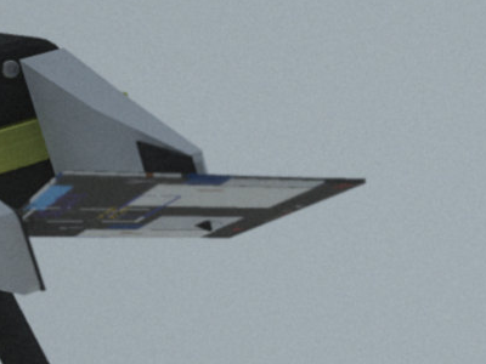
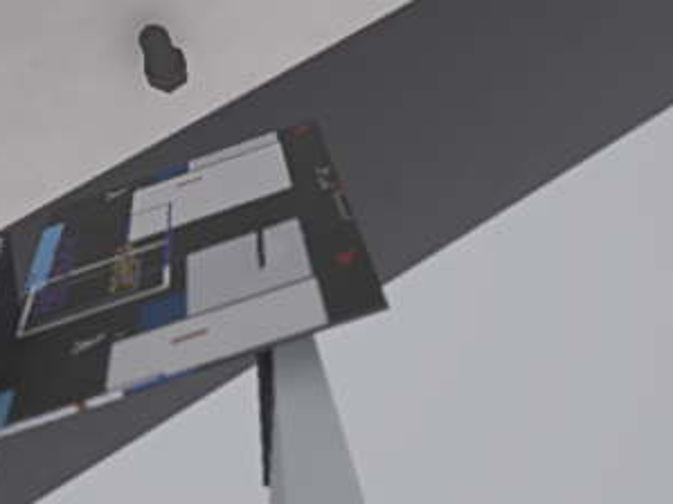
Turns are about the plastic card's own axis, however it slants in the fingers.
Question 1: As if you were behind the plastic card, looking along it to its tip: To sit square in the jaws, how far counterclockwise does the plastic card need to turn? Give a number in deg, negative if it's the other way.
-19.7
